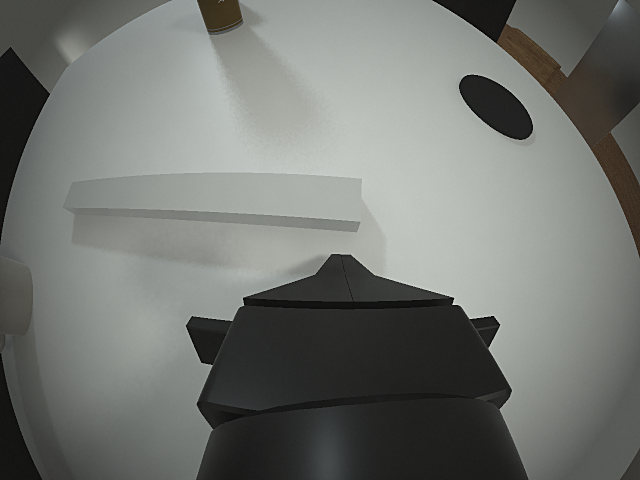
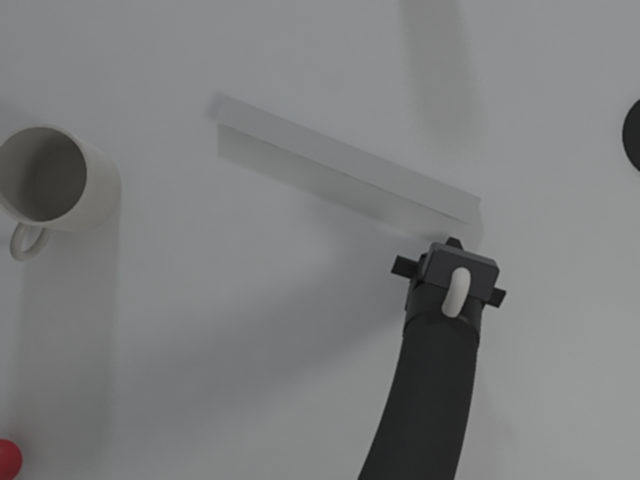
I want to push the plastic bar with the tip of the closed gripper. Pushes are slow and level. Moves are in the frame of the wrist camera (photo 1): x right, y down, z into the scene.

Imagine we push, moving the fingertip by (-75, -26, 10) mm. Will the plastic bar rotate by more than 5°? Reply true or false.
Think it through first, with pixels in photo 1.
The push goes from (340, 258) to (214, 213).
In photo 1, it goes mostly left.
The center of mass is at (164, 196).
The push's line passes through the center of mass.
Pushing left, through the center of mass, slides it with almost no turn.
Answer: false
